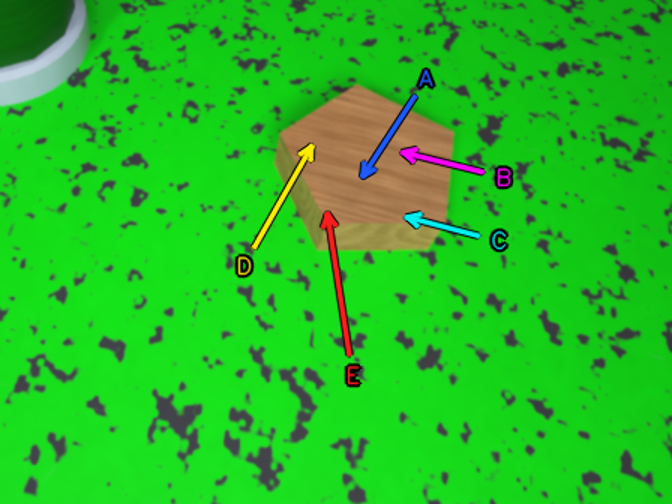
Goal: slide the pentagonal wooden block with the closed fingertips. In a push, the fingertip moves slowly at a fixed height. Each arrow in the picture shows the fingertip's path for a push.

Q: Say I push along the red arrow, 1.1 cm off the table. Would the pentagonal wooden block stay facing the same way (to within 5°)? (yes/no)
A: no
